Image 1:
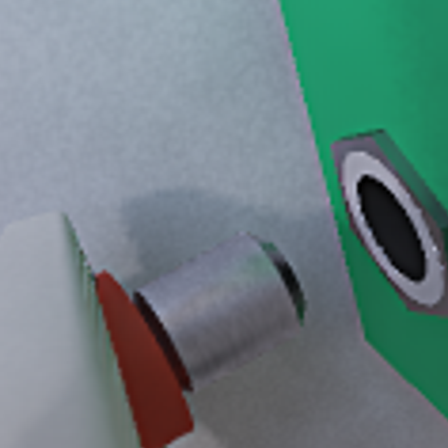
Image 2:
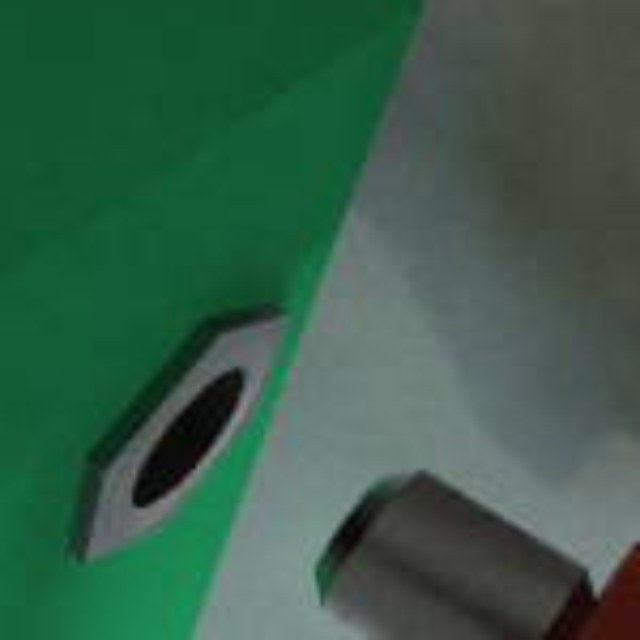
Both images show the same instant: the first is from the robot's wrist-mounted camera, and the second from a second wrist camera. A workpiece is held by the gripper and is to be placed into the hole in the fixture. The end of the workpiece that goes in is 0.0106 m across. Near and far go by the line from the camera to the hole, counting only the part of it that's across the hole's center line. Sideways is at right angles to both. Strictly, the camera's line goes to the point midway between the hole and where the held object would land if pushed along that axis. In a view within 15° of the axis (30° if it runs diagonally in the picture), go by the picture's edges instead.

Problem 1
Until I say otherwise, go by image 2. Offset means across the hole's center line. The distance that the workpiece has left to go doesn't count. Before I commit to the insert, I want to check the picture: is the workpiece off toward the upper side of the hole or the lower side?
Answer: It's off toward the upper side in the picture.
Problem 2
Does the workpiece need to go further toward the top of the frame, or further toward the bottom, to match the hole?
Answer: Further toward the bottom
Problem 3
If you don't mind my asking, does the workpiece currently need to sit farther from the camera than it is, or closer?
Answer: closer
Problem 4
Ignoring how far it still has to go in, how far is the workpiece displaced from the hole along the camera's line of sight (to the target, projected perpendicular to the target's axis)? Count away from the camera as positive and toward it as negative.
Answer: +1 mm
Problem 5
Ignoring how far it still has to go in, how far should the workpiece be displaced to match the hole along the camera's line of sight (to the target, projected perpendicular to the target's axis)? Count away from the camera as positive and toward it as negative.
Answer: -1 mm
